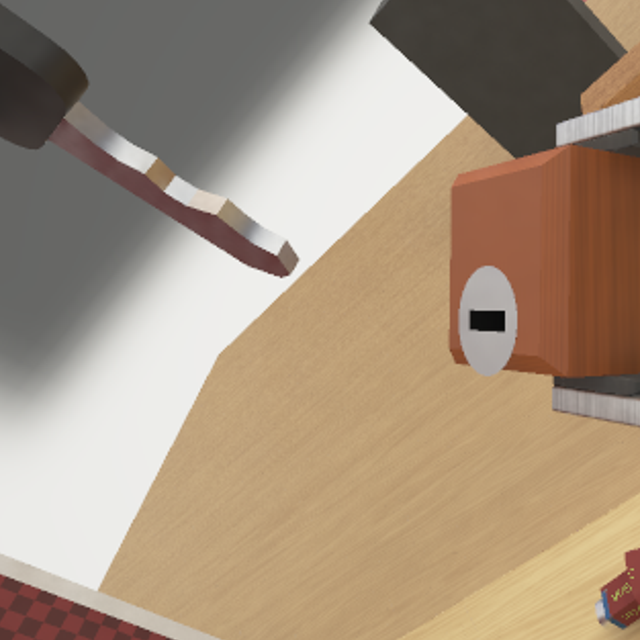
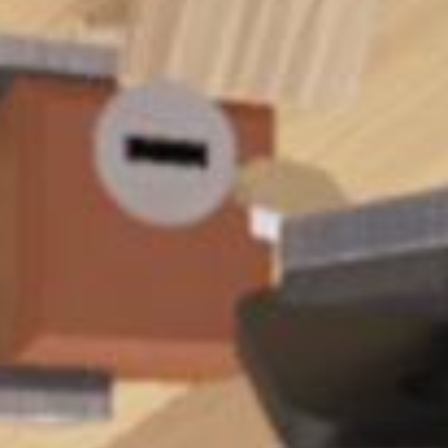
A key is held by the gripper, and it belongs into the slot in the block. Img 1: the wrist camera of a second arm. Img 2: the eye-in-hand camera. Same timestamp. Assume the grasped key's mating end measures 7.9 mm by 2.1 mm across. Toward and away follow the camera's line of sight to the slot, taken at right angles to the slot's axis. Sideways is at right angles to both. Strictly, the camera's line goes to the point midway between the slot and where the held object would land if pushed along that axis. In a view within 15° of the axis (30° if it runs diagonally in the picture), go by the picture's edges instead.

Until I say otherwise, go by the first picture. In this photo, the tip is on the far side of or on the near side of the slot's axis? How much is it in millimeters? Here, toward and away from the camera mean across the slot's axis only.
2.5 mm to the far side

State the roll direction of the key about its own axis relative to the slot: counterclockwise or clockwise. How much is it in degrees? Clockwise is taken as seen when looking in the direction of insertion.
8° counterclockwise

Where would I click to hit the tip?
(290,268)

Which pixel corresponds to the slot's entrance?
(486,320)

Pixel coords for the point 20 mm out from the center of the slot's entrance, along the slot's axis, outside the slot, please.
(330,320)

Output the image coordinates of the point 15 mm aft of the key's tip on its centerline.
(159,182)

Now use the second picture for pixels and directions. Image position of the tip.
(269,170)

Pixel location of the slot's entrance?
(166,151)

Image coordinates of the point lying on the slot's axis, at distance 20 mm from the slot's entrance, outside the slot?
(230,108)

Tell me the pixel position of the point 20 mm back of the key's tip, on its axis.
(338,274)

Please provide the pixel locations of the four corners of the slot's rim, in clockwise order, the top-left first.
(123,133), (209,142), (208,169), (122,161)

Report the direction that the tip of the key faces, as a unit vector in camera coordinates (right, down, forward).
[-0.27, -0.53, 0.80]

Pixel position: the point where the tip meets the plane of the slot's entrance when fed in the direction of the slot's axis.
(189,212)

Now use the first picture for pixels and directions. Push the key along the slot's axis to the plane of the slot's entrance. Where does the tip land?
(477,277)
